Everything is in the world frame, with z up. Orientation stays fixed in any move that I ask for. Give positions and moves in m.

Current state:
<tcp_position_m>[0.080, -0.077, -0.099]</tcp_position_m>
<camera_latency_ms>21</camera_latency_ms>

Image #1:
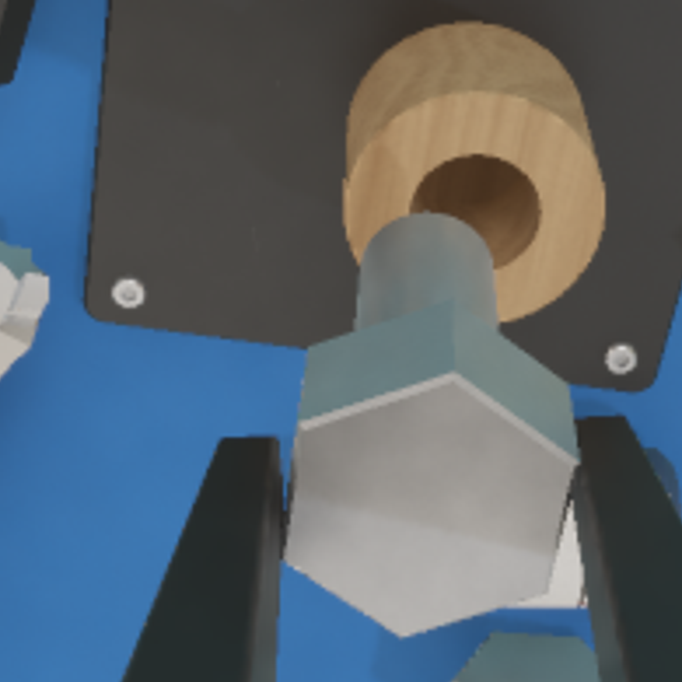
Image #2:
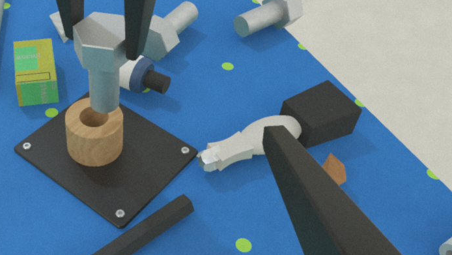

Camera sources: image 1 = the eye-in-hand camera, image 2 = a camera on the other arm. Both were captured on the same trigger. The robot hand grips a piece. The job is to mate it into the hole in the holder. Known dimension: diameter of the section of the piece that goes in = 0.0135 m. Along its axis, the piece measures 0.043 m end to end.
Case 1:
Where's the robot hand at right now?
[0.080, -0.077, -0.099]
